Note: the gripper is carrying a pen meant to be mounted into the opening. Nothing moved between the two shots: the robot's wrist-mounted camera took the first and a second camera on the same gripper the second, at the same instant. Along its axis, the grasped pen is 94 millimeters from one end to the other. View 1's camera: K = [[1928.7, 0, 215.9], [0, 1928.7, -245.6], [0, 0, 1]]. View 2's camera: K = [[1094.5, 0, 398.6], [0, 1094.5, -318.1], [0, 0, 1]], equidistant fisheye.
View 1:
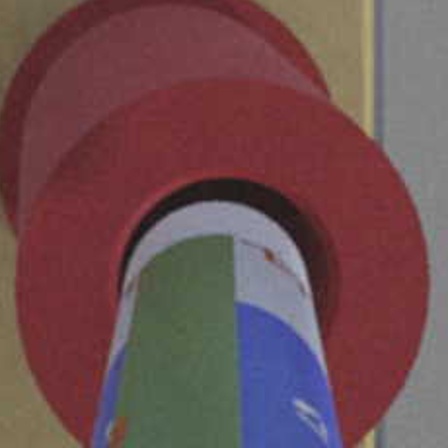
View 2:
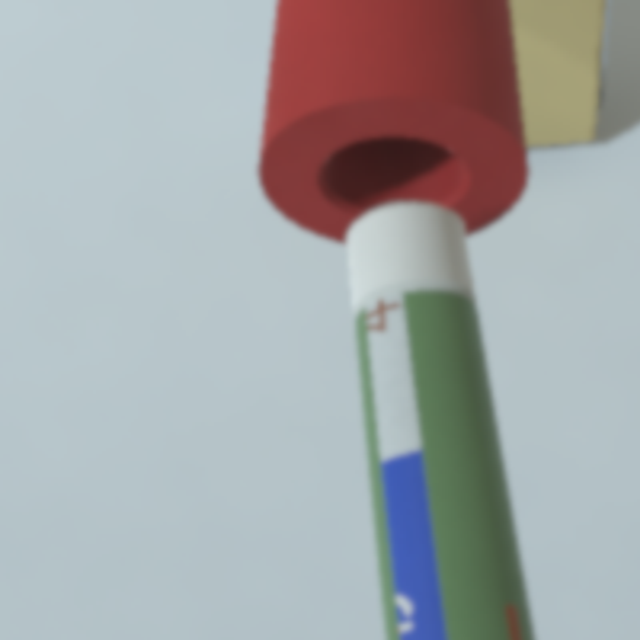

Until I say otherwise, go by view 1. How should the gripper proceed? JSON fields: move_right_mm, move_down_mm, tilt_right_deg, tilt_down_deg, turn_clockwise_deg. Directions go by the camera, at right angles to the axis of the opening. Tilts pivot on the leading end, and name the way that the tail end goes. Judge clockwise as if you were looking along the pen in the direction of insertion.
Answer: {"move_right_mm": 0.9, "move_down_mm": 0.8, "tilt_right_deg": 5, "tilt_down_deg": 0, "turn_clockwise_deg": 0}
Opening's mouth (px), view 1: [224, 286]
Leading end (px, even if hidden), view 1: [216, 290]
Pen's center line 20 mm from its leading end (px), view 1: [216, 396]
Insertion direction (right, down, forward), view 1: [-0.09, 0.04, 0.99]
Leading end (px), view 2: [404, 226]
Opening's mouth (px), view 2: [393, 181]
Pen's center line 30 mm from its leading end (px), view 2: [448, 554]
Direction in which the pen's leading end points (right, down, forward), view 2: [-0.10, -0.48, 0.87]
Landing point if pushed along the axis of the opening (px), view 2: [404, 185]
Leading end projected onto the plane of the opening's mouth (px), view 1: [209, 272]
